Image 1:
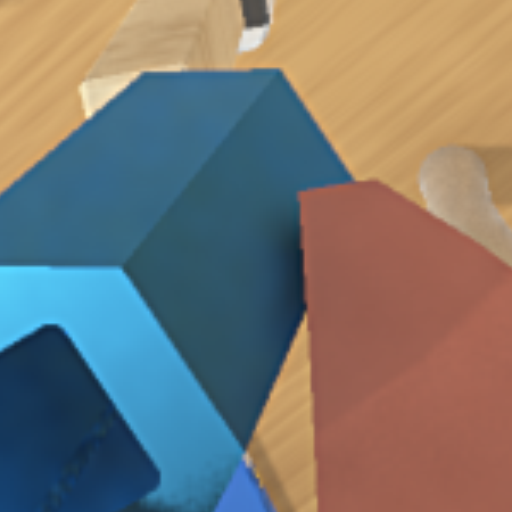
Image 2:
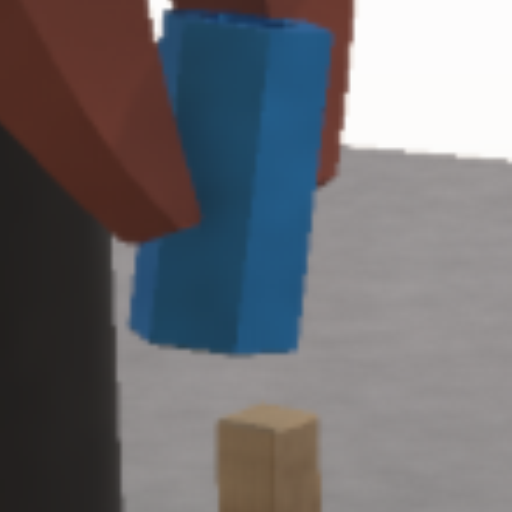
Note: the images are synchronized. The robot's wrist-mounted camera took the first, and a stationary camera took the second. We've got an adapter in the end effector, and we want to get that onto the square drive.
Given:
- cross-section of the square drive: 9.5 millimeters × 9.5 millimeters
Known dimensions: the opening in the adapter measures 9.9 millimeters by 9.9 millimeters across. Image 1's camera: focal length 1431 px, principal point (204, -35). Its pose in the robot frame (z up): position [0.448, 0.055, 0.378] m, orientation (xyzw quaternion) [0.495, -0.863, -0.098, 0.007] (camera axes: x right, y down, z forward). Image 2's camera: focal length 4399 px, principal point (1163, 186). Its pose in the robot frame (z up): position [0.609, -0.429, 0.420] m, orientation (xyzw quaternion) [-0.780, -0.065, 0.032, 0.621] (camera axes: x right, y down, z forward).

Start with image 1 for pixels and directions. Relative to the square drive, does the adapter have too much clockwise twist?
No.
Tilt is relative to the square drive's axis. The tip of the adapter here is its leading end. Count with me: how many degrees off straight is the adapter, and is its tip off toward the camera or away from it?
3 degrees, toward the camera.
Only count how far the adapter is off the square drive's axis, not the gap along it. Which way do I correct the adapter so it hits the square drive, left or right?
left
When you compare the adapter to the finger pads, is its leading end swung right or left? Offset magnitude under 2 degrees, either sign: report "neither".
right
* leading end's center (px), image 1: (221, 187)
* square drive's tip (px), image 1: (143, 127)
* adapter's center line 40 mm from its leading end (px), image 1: (38, 440)
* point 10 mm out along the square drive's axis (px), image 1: (126, 164)
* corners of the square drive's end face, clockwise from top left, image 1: (85, 89), (180, 72), (200, 165), (106, 181)
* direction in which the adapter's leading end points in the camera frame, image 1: [0.24, -0.17, 0.95]
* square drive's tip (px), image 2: (267, 415)
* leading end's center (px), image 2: (212, 340)
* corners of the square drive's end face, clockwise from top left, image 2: (221, 418), (262, 403), (314, 412), (273, 428)
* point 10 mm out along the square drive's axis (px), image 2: (266, 339)
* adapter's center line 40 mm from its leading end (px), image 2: (247, 23)
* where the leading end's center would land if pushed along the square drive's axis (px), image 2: (214, 425)
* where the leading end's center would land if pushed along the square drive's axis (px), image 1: (231, 144)
